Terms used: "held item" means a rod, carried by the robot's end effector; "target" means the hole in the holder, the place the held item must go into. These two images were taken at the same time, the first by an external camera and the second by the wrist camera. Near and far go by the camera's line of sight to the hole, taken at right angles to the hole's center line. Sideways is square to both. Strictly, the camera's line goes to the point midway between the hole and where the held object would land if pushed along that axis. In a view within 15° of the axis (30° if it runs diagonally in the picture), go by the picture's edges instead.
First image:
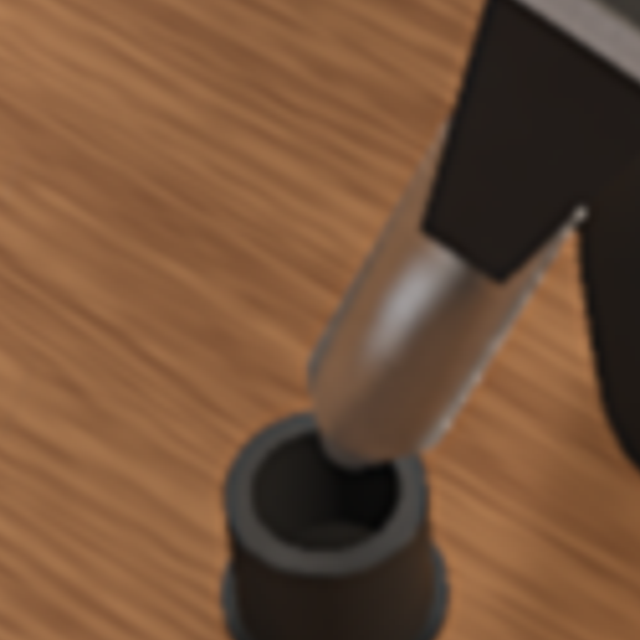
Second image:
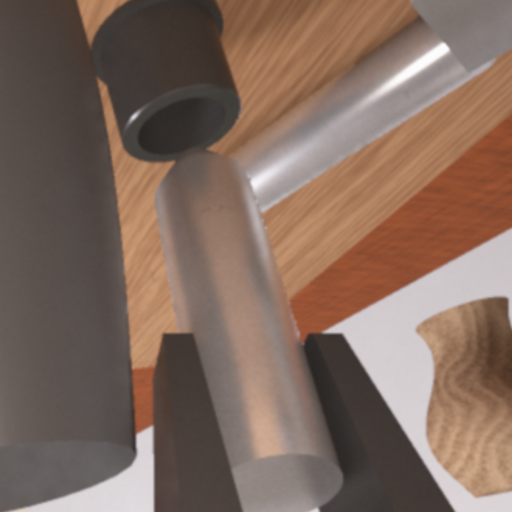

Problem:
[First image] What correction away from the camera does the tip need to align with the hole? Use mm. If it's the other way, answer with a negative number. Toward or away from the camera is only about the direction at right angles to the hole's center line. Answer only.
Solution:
1.1
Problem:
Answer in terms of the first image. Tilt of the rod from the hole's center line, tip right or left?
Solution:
left
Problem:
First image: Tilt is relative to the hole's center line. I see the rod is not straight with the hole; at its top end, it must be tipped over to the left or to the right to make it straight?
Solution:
It must be tipped to the left.
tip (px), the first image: (347, 444)
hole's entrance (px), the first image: (325, 490)
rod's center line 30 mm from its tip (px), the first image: (425, 314)
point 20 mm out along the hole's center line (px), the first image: (317, 401)
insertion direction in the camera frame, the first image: [0.00, 0.54, 0.84]
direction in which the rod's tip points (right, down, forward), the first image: [-0.38, 0.51, 0.77]
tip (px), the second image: (194, 160)
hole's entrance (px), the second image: (181, 127)
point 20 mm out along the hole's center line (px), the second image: (203, 201)
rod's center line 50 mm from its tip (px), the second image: (234, 324)
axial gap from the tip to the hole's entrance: 11.5 mm
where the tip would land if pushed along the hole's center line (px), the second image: (181, 118)
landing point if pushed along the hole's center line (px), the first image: (351, 494)
